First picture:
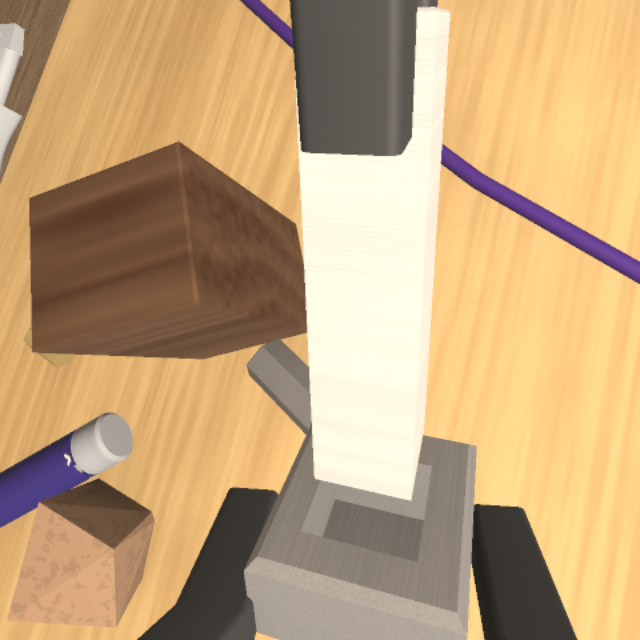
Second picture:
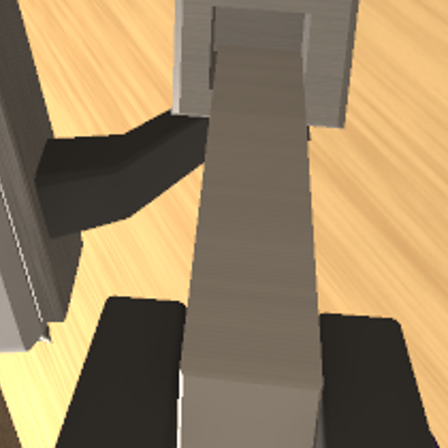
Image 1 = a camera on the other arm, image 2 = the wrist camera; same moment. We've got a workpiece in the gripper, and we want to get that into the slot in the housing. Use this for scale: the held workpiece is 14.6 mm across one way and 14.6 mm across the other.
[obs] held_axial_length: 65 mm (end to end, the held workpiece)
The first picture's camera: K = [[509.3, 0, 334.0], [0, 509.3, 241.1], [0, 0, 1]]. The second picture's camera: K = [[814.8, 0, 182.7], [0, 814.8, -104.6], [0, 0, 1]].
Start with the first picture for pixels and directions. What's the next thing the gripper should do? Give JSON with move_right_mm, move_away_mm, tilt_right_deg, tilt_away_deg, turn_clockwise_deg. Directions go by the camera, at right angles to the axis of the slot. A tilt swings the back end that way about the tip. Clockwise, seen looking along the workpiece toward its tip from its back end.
{"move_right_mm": -0.2, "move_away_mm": 0.0, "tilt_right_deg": 0, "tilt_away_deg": 0, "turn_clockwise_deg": 0}
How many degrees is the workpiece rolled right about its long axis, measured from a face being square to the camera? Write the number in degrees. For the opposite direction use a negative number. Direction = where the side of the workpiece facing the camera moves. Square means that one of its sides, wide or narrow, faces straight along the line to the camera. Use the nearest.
-12
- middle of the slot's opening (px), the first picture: (370,496)
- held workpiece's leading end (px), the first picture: (372,454)
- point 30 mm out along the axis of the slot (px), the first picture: (372,346)
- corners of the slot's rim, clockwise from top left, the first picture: (333,445), (431,466), (417,562), (300,531)
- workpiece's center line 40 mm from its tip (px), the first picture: (375,219)
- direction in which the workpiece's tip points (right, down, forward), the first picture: [0.02, 0.92, 0.39]
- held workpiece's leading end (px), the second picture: (257,81)
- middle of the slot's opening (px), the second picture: (258,52)
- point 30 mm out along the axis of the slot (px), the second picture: (255,155)
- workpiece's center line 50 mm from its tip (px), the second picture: (250,315)
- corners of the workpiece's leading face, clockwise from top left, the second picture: (218,43), (301,49), (295,119), (215,112)
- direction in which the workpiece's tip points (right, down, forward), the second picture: [0.10, -0.35, 0.93]
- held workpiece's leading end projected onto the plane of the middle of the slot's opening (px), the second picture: (258,53)
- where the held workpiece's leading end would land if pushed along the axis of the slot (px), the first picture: (371,497)
